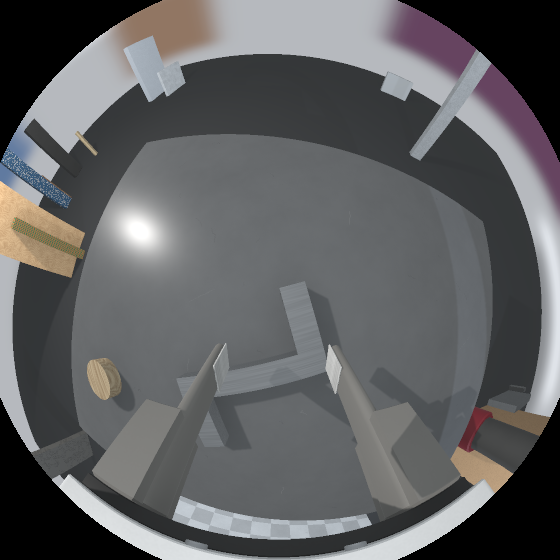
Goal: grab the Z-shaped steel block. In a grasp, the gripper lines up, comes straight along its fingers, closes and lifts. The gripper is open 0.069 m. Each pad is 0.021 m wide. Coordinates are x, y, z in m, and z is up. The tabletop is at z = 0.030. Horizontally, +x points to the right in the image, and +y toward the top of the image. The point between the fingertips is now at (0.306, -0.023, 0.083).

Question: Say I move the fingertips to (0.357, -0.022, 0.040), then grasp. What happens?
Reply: A finger hits the Z-shaped steel block on the way in.

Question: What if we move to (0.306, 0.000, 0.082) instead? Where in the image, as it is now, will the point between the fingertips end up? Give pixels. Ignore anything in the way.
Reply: (277, 325)

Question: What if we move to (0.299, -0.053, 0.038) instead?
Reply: (269, 378)

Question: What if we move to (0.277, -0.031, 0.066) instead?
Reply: (239, 361)
